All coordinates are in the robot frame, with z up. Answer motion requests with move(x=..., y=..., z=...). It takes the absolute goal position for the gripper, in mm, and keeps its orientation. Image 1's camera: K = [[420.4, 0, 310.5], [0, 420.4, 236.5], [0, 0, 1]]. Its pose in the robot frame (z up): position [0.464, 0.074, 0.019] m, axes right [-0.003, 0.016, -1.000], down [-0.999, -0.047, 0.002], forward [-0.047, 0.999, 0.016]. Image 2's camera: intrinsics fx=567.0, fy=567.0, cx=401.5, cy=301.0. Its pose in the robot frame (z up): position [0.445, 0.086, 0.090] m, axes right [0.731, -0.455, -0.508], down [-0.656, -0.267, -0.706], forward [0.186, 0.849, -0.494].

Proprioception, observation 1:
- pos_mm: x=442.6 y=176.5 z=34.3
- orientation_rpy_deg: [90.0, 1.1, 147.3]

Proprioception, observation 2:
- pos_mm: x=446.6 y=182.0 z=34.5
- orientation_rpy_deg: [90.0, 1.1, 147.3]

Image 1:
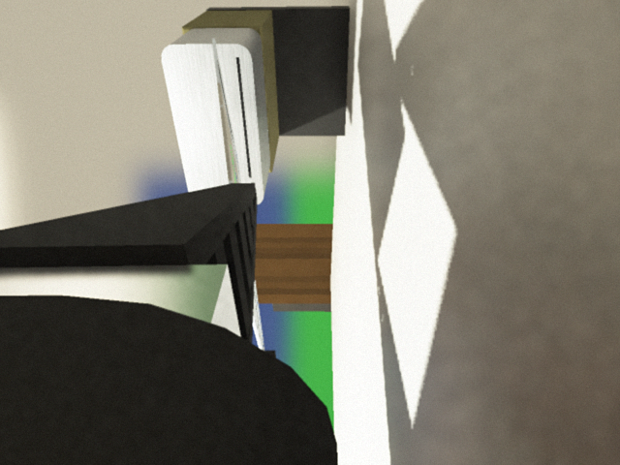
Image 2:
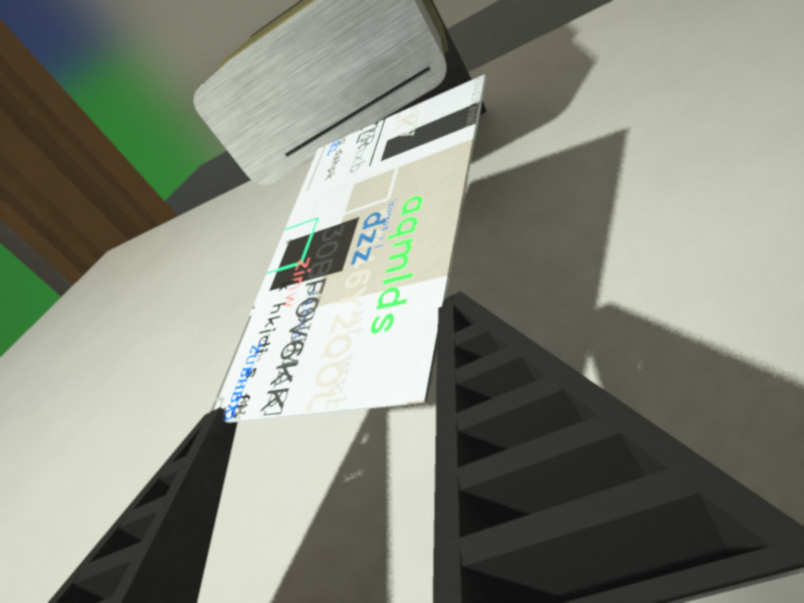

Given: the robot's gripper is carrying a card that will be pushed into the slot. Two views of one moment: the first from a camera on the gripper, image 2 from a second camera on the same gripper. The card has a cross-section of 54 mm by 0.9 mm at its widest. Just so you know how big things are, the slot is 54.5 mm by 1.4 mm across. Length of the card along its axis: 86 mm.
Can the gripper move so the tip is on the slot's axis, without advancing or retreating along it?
move(x=433.4, y=190.5, z=34.0)
